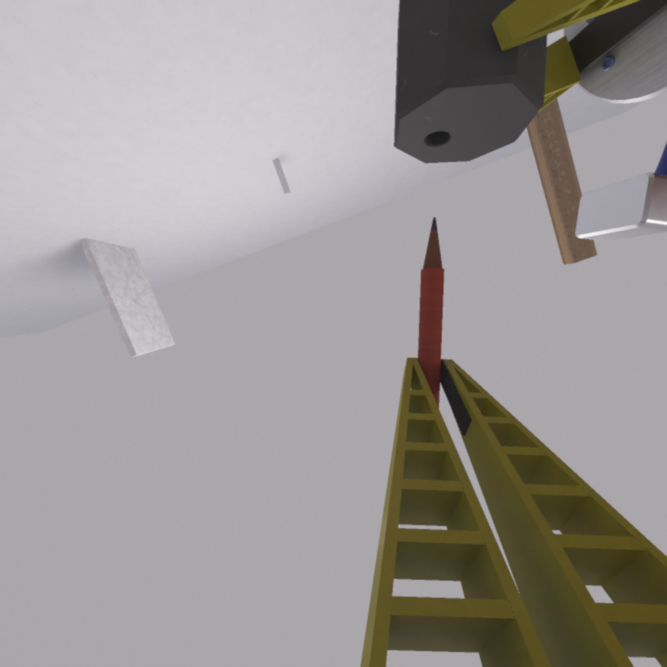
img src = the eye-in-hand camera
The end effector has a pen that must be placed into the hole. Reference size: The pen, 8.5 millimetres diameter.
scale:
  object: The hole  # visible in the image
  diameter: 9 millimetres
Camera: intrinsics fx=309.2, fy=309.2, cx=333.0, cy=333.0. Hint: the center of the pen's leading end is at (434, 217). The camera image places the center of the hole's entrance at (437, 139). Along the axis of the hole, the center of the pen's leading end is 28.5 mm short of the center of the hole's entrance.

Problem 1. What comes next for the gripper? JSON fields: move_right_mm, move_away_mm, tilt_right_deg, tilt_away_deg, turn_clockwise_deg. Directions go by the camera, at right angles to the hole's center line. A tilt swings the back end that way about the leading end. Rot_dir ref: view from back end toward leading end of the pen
{"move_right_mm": 0.0, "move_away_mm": -0.2, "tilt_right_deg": 0, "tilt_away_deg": 0, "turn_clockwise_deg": 0}
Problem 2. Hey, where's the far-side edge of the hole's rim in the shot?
(437, 145)
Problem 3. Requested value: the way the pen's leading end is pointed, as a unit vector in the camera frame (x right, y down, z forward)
[0.02, -1.00, -0.04]
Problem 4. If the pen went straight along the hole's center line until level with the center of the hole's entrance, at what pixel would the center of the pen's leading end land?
(437, 139)
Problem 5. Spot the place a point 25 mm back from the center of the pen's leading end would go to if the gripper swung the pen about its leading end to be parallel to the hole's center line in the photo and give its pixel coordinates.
(431, 284)
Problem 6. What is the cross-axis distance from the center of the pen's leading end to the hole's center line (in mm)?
0.2
